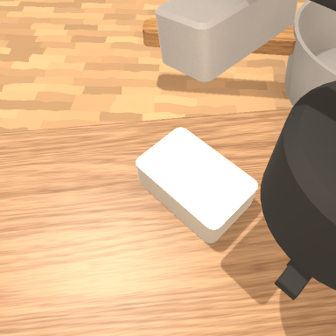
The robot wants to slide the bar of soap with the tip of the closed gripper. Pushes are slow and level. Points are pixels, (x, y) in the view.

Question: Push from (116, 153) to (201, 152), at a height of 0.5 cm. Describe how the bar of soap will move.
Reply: It slides, and turns clockwise by about 30° (seen from above).
